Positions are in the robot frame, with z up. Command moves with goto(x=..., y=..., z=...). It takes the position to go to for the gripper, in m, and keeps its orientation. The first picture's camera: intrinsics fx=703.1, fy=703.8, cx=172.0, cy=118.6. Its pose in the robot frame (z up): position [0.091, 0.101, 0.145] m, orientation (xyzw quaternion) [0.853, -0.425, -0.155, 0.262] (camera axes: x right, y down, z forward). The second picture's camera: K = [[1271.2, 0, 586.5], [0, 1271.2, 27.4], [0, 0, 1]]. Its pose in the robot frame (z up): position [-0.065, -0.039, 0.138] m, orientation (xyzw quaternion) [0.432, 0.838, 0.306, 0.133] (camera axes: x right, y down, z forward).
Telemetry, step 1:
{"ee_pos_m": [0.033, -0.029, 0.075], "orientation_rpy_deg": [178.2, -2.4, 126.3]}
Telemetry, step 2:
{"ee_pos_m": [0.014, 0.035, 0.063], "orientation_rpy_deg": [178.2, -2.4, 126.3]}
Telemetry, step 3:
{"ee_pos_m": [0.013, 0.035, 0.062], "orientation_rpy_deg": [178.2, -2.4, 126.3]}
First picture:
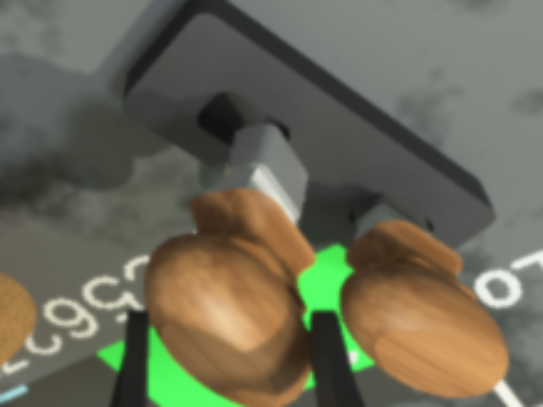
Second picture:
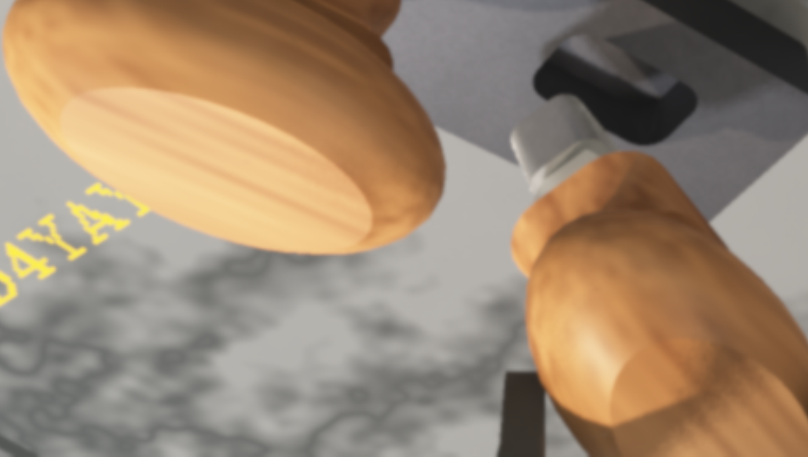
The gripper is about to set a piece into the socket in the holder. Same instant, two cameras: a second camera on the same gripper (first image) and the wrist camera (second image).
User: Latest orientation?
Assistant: [178.2, -2.4, 126.3]
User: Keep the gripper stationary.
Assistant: goto(x=0.013, y=0.035, z=0.062)
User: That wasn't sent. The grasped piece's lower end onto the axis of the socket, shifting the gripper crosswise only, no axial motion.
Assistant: goto(x=0.009, y=0.039, z=0.062)
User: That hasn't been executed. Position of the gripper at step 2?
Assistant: [0.014, 0.035, 0.063]
